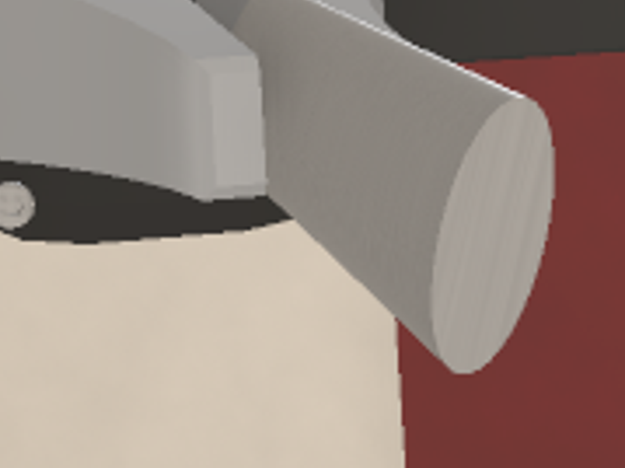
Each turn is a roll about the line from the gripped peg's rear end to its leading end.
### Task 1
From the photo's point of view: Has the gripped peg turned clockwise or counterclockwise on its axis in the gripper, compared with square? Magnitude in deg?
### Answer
clockwise, 17°
